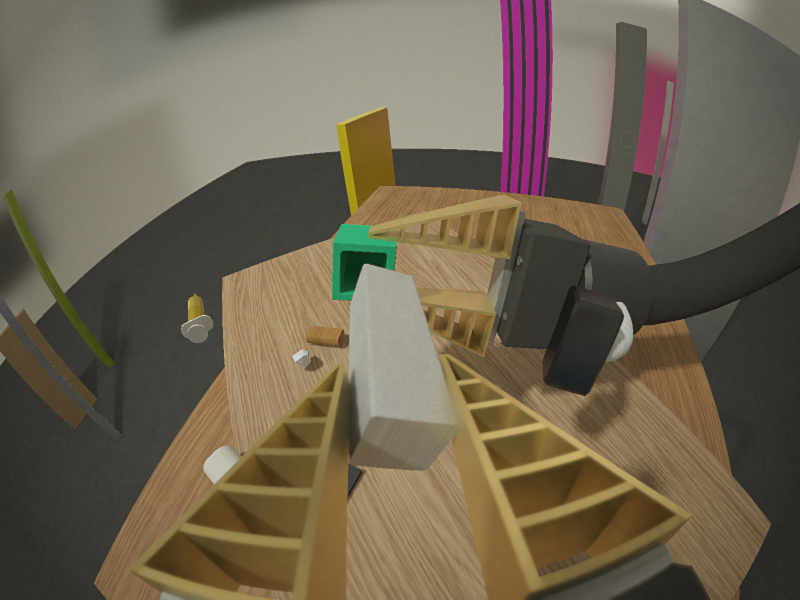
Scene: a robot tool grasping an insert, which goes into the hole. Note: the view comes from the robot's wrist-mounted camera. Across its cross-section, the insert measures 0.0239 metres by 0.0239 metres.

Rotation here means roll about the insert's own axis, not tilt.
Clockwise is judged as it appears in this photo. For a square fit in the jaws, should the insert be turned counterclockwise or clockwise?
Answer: Counterclockwise
